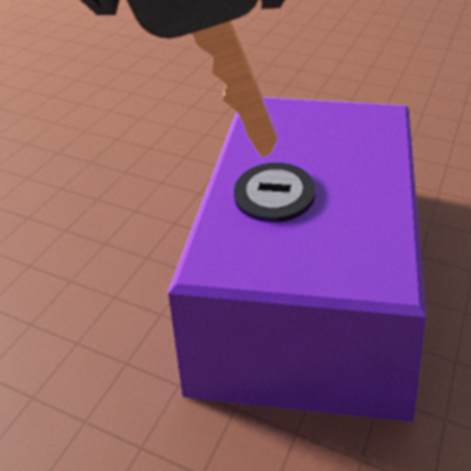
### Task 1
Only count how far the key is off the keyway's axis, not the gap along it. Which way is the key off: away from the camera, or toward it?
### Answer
toward
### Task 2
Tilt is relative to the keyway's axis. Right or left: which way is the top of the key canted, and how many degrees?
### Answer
Left, 18 degrees
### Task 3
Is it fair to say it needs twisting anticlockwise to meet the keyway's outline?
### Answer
No
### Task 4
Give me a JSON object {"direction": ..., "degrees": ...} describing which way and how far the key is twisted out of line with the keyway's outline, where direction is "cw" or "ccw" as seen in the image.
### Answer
{"direction": "ccw", "degrees": 9}
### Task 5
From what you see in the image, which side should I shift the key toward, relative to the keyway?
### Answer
The right
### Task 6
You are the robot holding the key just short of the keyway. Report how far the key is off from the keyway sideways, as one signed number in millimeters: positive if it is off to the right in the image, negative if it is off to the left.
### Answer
-1.6 mm
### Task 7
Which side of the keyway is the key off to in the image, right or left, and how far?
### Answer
Left, 1.6 mm
